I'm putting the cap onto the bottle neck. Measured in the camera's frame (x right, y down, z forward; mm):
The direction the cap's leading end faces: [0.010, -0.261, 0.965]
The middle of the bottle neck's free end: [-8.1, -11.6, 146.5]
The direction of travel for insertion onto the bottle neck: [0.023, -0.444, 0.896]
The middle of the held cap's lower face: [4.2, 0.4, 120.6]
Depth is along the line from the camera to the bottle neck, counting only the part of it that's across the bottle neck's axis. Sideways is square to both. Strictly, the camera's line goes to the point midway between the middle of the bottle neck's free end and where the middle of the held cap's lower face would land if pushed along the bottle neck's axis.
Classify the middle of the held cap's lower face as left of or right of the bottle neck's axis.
Right
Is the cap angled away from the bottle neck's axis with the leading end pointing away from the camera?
Yes
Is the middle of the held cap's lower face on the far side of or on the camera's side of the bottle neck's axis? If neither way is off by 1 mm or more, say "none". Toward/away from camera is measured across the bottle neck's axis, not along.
Camera's side
